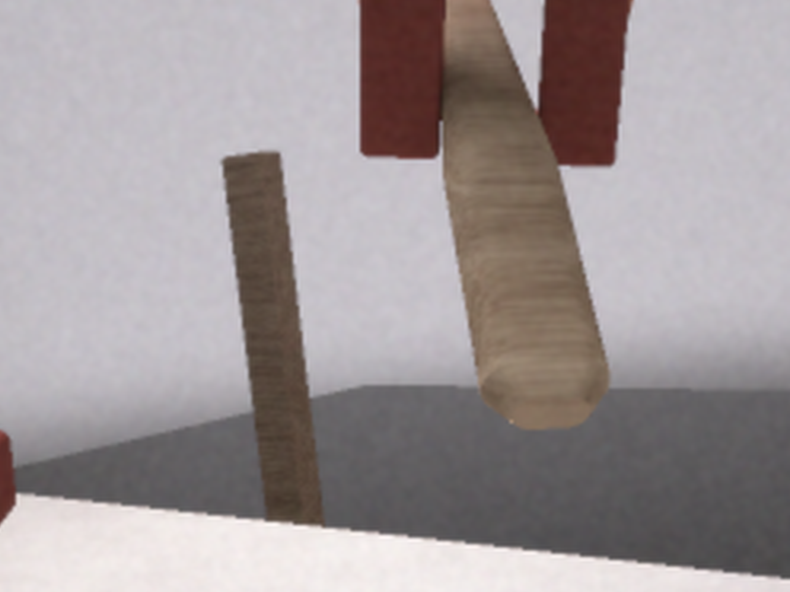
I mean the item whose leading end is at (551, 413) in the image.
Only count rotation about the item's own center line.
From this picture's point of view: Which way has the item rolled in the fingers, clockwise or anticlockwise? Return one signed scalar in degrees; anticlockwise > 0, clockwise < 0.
-4
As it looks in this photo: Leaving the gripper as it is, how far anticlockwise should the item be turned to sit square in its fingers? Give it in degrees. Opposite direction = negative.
4
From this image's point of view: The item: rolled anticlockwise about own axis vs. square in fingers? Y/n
No
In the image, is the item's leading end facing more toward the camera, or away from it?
Toward
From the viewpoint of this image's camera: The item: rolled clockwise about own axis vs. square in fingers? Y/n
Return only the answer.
Yes
